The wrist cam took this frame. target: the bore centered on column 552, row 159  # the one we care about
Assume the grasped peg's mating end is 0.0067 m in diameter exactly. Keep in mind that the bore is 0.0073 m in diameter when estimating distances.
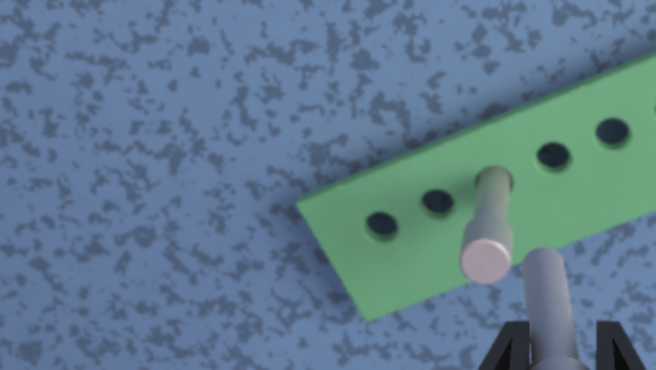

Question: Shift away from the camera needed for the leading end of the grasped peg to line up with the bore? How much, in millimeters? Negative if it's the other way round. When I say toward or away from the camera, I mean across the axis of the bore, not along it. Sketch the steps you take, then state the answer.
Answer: Tip at (542,264), bore at (552,159)
Gap along the axis ≈ 69.7 mm
Pushed straight in, it lands at (548,103)
Its miss has a component of 55.8 px closer to the camera
Scale that way ≈ 4.41 px/mm
Offset = 55.8 / 4.41 = 12.7 mm
So: 12.7
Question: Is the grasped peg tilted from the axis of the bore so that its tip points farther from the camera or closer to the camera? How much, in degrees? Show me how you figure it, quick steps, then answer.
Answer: If it were straight, the grasped peg would be seen about 29° from end-on
It's seen about 29° from end-on
Its rear end leans 29 - 29 = 0°
So: 0°
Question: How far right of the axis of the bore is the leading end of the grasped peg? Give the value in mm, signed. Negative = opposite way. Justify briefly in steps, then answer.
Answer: Tip at (542,264), bore at (552,159)
Gap along the axis ≈ 69.7 mm
Pushed straight in, it lands at (548,103)
Its miss has a component of 5.7 px left
Scale that way ≈ 4.78 px/mm
Offset = 5.7 / 4.78 = 1.2 mm
So: -1.2
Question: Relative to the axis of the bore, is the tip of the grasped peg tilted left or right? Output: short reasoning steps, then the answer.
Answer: Tip at (542,264)
30 mm back along its center line: (556,367)
If it were straight, that would be at (538,367)
The difference has a component of 17.7 px right
At about 7.18 px/mm, that's 17.7 / 7.18 = 2.5 mm
Its rear end leans asin(2.5 / 30) = 5° that way, so its tip points left
So: Left
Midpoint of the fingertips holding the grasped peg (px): (562,349)
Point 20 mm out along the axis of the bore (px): (551,200)
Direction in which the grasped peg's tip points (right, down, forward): [-0.08, -0.45, 0.89]
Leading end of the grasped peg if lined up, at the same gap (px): (547,332)
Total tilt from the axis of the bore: 5°
